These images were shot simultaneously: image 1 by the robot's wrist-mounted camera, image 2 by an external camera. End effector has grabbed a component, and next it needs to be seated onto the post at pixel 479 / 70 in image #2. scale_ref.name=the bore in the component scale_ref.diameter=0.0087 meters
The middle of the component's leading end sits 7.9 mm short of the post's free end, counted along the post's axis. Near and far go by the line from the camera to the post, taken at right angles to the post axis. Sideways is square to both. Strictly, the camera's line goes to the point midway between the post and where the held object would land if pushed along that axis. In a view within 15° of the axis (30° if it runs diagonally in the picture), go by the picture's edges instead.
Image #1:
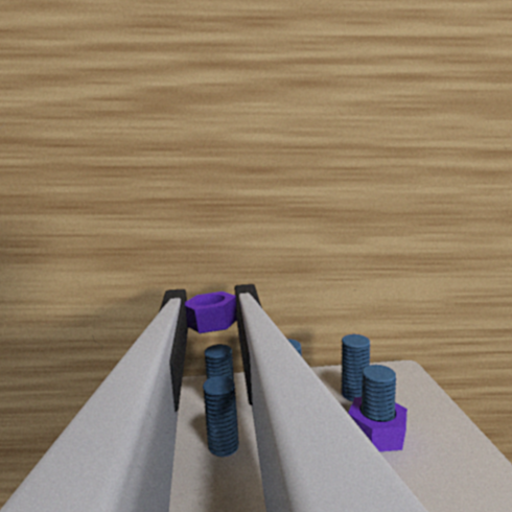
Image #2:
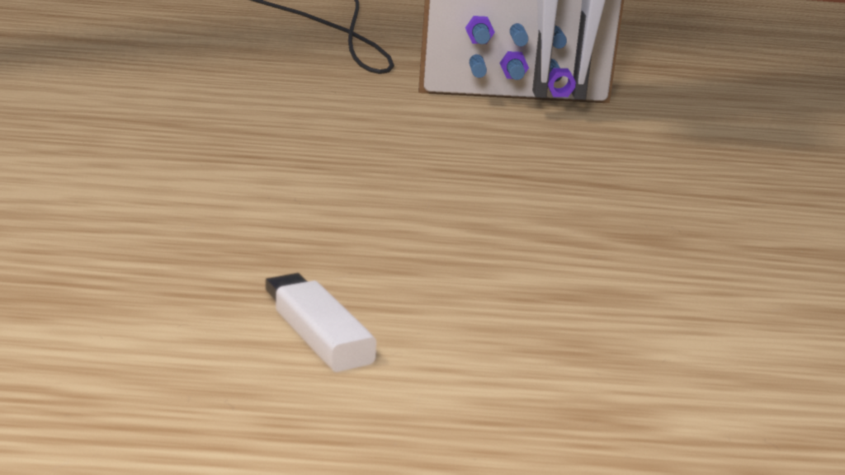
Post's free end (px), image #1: (355, 339)
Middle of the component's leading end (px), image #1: (213, 323)
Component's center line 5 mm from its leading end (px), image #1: (210, 306)
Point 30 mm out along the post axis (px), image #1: (357, 235)
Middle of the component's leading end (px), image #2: (559, 80)
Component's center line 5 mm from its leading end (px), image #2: (561, 83)
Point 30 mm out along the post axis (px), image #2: (484, 87)
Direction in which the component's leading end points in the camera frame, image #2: [-0.12, -0.46, 0.88]
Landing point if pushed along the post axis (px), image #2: (556, 75)
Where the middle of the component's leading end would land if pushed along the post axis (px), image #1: (215, 349)

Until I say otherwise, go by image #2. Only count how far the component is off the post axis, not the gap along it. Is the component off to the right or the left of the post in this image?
The right

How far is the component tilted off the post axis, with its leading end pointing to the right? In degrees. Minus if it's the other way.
-3

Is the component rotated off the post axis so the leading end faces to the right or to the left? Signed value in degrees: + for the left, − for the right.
3

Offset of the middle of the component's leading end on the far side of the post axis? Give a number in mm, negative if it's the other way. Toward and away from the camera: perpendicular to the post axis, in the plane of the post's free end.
19.0

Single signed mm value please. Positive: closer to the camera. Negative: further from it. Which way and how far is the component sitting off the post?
-19.0

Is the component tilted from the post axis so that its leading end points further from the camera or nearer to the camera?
Nearer

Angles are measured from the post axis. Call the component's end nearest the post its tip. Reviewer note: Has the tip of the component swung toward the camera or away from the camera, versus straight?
The tip has swung 5° toward the camera.

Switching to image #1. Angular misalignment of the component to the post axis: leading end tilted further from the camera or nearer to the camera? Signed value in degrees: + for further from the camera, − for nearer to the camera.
-3
